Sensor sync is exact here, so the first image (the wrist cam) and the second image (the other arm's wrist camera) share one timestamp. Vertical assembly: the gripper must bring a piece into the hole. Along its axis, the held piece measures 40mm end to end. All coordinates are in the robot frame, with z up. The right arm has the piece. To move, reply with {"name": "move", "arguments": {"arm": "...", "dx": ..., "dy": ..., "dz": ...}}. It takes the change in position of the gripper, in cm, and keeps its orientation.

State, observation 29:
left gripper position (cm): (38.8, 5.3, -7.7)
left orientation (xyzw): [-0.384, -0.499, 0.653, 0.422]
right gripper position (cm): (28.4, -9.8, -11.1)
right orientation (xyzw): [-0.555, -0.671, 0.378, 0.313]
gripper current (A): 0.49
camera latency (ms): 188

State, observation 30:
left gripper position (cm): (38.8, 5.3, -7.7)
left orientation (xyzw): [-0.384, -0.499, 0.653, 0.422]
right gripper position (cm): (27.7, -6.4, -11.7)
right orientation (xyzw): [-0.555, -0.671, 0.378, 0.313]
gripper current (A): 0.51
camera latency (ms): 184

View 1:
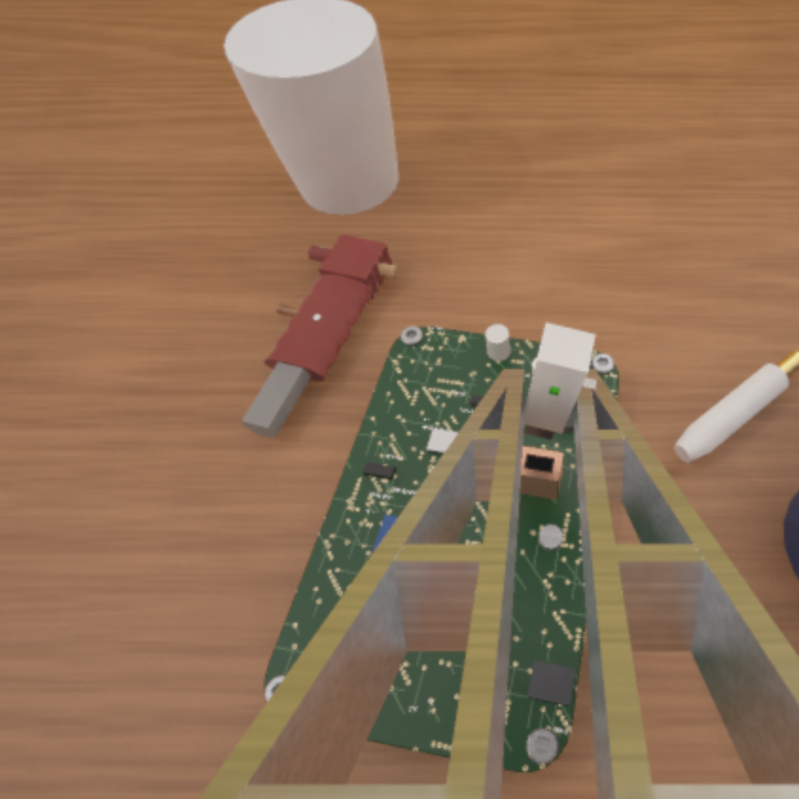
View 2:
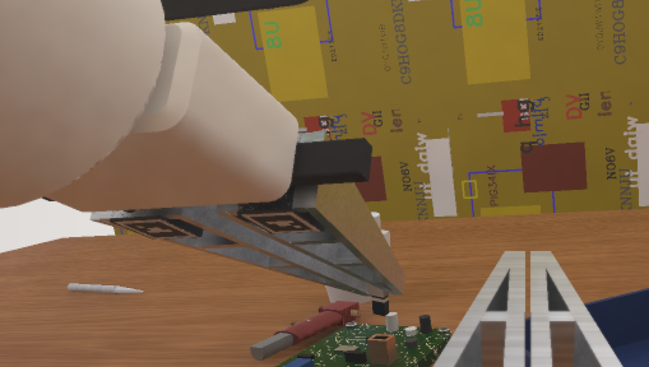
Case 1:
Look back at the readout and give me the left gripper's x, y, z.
(38.8, 5.3, -7.7)
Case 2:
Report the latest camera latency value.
184 ms
